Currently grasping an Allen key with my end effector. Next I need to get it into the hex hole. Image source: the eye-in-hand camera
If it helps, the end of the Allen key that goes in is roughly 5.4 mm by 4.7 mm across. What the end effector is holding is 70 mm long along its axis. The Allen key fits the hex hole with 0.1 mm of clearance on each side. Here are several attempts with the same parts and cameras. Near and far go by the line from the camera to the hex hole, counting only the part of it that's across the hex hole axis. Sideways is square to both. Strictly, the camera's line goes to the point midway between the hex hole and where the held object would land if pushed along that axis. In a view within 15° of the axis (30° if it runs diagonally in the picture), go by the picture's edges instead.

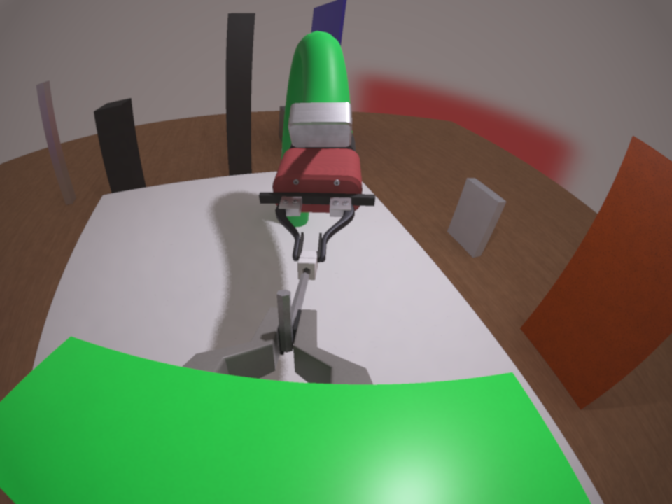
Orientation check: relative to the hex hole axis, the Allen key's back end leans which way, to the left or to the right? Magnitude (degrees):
0°

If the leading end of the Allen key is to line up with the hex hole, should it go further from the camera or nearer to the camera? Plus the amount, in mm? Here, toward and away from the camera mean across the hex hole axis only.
0 mm
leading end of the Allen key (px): (305,276)
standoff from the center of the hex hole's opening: 7 mm

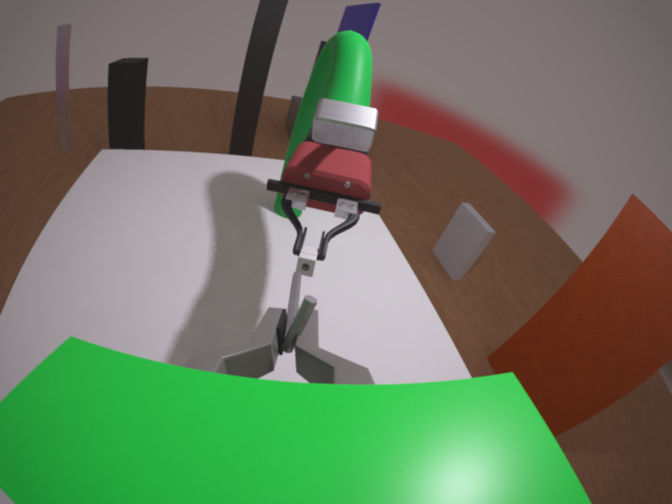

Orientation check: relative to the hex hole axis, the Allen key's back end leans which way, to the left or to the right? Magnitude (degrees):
5° right

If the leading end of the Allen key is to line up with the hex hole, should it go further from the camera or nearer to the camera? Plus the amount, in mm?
3 mm nearer
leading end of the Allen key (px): (297,274)
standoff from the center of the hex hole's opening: 8 mm

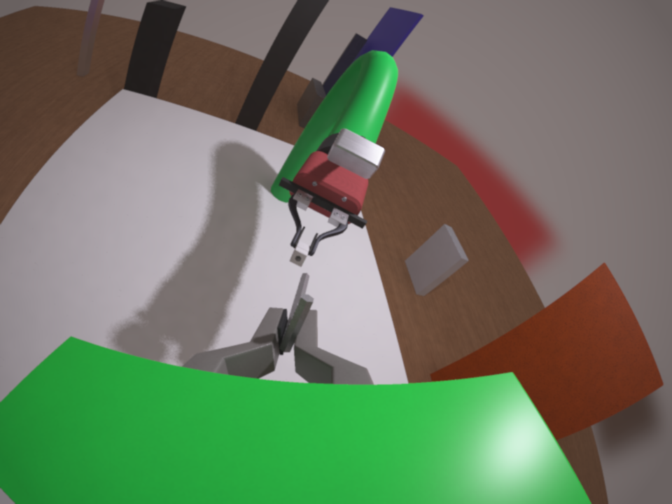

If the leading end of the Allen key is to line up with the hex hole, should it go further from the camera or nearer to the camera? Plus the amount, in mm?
17 mm further
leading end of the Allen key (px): (305,276)
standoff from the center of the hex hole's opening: 60 mm

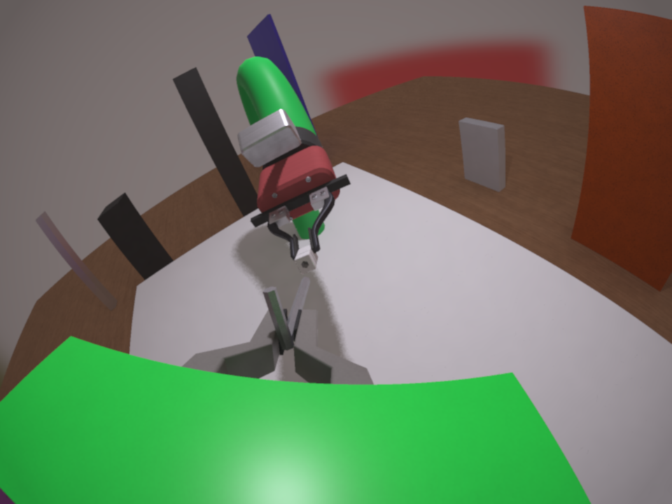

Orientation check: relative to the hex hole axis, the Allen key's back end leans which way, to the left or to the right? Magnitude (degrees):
1° left
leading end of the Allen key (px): (306,280)
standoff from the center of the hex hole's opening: 24 mm

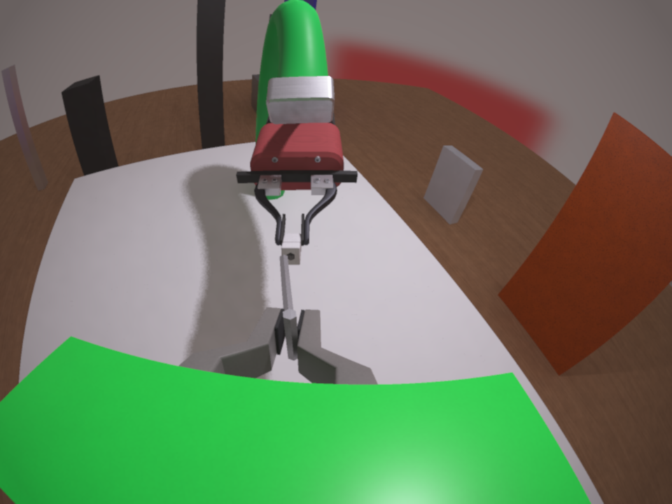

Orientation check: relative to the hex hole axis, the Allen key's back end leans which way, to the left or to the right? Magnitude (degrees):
9° right

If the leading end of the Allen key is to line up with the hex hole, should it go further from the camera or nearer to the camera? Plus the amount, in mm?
2 mm further
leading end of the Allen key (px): (283,257)
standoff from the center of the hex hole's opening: 6 mm

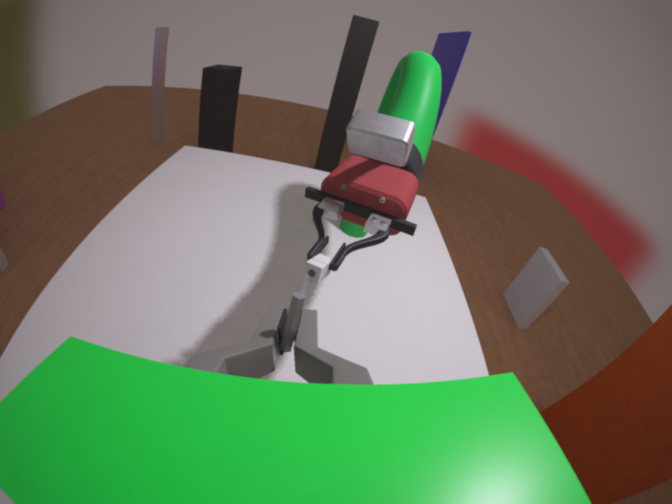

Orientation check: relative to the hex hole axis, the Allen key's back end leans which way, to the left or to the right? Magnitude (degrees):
18° right

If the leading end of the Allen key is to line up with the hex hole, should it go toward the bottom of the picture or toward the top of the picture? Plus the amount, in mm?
1 mm up
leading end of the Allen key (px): (305,276)
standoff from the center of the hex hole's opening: 5 mm

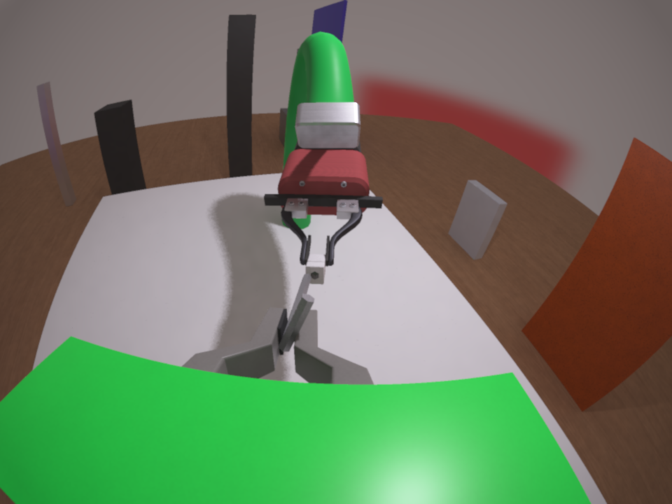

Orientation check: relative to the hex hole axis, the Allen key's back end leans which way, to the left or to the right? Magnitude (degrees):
1° left

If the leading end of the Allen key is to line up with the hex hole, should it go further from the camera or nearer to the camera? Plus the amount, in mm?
1 mm nearer
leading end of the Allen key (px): (307,277)
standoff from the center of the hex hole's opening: 2 mm

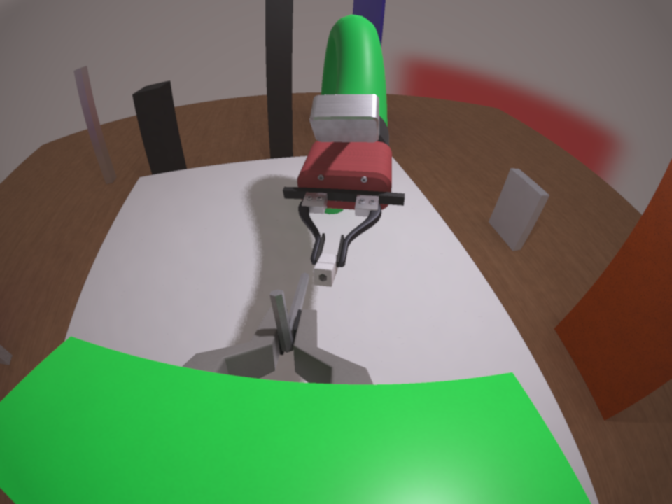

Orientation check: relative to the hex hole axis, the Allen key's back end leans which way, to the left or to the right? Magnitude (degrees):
6° right
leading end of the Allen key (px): (305,276)
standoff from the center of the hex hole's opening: 1 mm
